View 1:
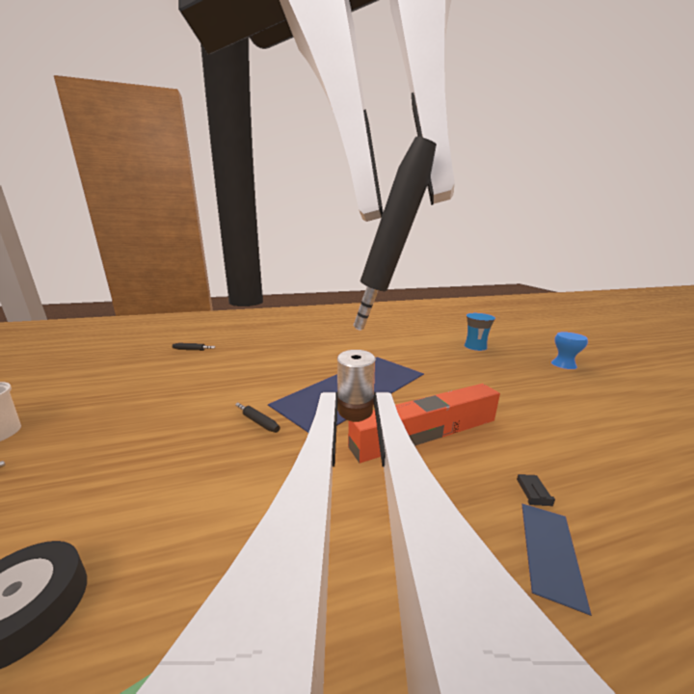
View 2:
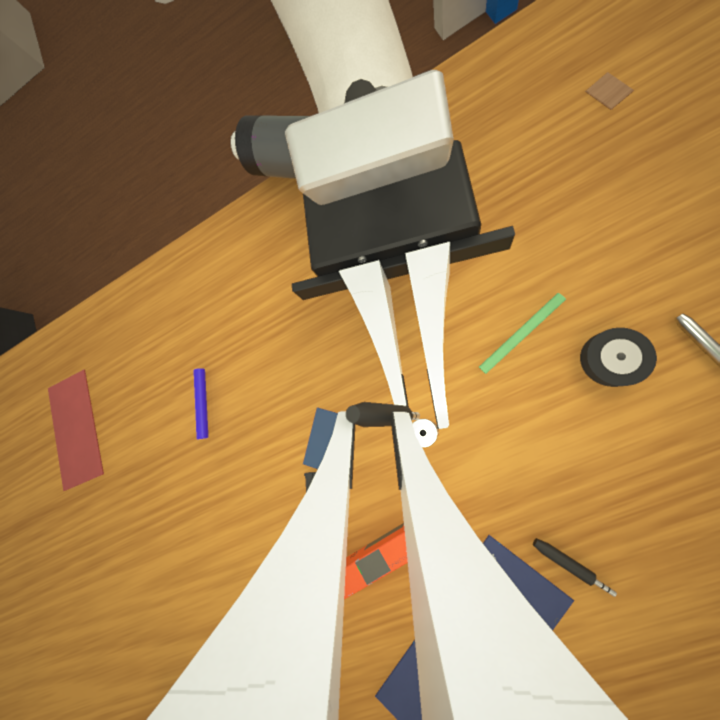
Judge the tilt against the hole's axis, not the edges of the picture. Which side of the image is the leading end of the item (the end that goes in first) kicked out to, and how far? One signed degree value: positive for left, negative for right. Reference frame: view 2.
-18°
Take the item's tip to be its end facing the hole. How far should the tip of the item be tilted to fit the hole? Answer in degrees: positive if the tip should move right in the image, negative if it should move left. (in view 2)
-18°
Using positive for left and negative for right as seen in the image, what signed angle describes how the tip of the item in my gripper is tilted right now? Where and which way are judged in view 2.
-18°
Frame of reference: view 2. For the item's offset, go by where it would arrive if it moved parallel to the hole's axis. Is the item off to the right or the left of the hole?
It's off to the left.
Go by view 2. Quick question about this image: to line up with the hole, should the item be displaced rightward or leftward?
It should be displaced rightward.
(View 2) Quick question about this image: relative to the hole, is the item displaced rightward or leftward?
It's displaced leftward.
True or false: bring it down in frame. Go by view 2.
True
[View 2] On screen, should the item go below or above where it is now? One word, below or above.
below
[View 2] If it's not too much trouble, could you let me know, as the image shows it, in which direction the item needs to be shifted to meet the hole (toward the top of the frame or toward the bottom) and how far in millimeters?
Toward the bottom of the frame, 7.7 mm
